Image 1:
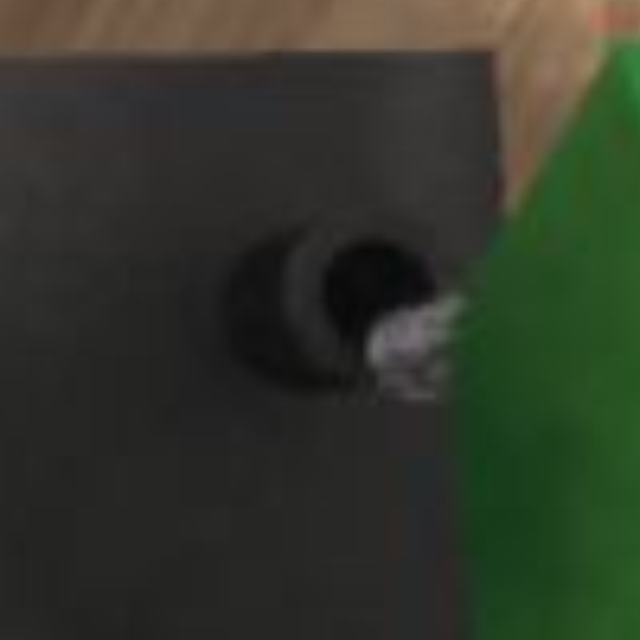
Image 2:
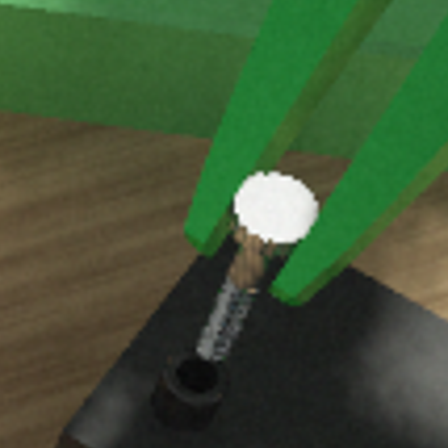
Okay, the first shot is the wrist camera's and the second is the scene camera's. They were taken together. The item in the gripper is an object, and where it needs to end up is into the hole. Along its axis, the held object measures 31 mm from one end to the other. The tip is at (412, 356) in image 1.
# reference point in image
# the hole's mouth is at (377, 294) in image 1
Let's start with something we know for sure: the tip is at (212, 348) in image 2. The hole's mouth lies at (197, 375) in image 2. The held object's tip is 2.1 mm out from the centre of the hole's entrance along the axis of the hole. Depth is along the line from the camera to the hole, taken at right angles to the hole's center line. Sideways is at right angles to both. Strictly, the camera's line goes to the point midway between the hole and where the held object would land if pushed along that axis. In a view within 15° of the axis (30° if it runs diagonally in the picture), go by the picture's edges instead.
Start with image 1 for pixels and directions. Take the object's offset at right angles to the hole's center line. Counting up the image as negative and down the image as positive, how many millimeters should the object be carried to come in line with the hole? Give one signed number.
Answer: -3.1 mm

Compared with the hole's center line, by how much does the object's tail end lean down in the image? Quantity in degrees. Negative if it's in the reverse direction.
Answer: -3

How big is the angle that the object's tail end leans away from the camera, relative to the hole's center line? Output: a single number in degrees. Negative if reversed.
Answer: 1
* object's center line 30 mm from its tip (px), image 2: (274, 212)
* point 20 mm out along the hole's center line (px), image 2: (241, 283)
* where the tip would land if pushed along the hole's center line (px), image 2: (207, 357)
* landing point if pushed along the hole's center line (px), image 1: (388, 361)

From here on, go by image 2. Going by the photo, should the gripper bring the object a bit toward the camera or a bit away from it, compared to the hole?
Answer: A bit toward the camera, 3.1 mm.

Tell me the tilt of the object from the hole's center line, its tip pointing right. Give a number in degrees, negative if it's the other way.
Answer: 1
